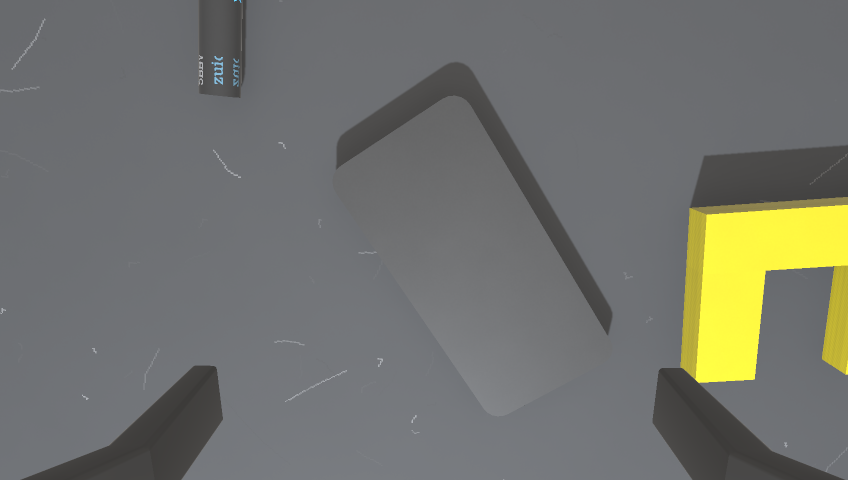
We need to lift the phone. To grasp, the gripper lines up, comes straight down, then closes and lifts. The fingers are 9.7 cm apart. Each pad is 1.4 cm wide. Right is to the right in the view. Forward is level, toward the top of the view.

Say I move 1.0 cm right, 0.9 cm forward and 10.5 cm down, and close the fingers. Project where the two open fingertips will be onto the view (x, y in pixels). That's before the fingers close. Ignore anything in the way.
(343, 238) and (574, 238)

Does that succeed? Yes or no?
No
